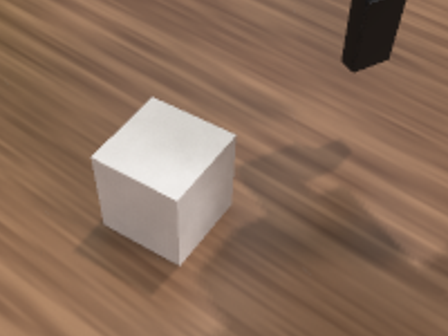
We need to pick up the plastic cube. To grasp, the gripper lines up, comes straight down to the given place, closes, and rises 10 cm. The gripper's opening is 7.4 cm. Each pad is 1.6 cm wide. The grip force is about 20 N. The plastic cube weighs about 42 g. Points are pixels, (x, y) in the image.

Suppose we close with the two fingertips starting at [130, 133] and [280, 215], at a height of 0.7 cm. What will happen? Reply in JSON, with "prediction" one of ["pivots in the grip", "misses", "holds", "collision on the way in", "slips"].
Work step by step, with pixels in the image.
Way in: clear.
The fingers overlap it by 3.0 cm from their tips.
Width at the pads: 3.6 cm
Once gripped, the pads press on it head-on.
Weight: about 42 g
Center of mass: [166, 182], 1.7 cm horizontally from the middle of where it's gripped
The pads can hold that.
Answer: {"prediction": "holds"}
